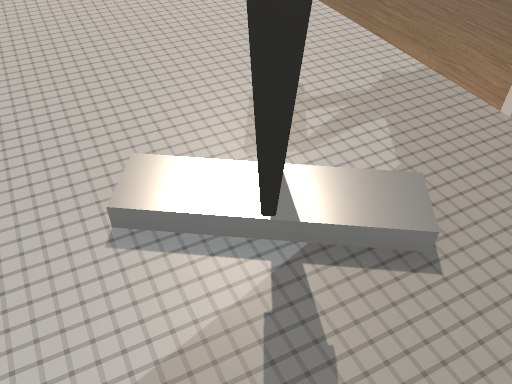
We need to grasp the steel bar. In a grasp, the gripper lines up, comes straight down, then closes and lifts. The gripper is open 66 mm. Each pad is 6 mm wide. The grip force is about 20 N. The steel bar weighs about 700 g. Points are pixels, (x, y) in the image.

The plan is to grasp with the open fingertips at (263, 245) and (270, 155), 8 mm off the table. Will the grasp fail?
No.
